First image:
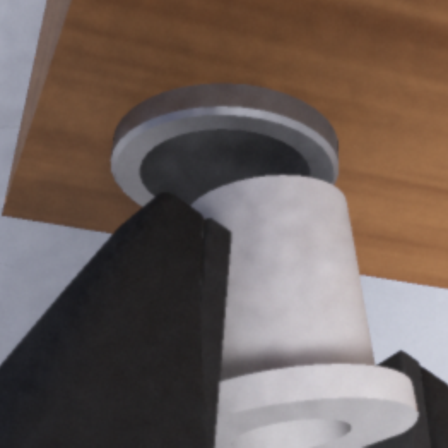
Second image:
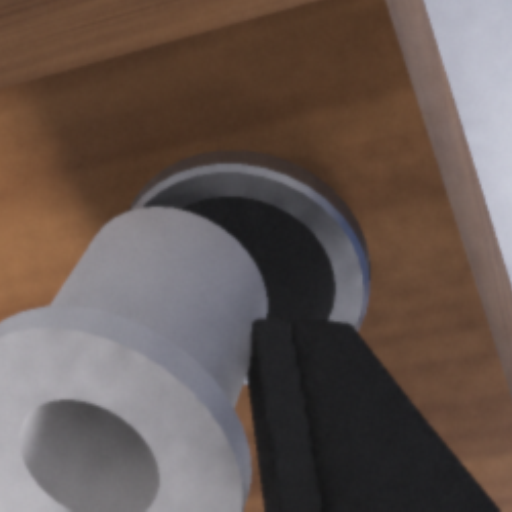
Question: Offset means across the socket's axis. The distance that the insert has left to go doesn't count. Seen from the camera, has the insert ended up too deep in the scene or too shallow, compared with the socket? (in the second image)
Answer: Too deep
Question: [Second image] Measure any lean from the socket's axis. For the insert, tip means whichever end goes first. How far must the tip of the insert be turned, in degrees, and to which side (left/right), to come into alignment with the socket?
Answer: 6 degrees, left
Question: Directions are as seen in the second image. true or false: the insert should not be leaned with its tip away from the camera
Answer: false
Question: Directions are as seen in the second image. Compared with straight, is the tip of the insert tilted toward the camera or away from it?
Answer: The tip is tilted 4° toward the camera.
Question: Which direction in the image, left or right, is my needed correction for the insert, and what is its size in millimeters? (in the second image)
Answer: Right, 4.0 mm
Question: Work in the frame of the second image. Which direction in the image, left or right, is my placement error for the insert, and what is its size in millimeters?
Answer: Left, 4.0 mm
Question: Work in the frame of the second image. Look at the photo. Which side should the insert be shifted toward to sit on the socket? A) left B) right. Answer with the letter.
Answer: B
